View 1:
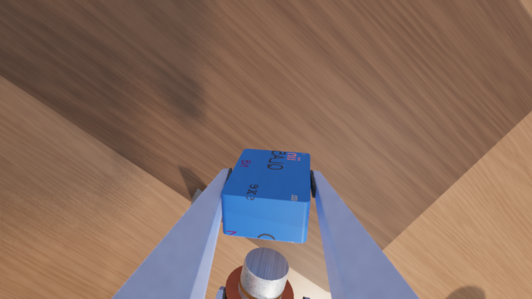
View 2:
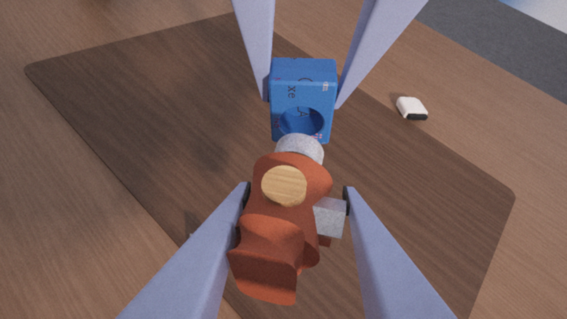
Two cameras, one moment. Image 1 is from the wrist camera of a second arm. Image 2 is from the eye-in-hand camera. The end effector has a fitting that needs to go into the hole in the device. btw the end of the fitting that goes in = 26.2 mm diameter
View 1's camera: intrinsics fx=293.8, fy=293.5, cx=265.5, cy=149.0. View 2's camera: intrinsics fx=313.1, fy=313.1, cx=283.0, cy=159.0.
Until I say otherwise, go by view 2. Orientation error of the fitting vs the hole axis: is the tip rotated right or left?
Right

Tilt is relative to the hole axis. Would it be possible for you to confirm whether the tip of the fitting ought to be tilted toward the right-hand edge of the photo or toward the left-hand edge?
It ought to be tilted toward the left-hand edge.

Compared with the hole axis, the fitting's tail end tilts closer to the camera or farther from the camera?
Closer

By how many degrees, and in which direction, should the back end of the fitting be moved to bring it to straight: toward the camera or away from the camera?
2°, away from the camera

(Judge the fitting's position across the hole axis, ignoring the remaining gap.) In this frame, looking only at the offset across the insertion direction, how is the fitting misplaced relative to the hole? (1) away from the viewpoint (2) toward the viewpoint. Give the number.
2

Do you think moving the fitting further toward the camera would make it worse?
Yes
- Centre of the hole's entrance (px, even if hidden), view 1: [271, 202]
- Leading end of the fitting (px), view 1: [267, 262]
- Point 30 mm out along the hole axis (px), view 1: [270, 244]
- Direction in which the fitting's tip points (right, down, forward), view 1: [0.20, -0.91, -0.37]
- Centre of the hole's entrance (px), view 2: [301, 123]
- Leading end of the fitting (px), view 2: [300, 149]
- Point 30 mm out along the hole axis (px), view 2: [299, 161]
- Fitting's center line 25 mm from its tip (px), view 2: [290, 185]
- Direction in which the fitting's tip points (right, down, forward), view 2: [0.24, -0.76, 0.61]
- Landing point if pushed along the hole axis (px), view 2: [301, 108]
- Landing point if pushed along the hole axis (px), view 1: [268, 216]

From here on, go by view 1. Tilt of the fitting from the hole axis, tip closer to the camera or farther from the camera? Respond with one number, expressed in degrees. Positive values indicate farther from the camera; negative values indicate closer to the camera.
1
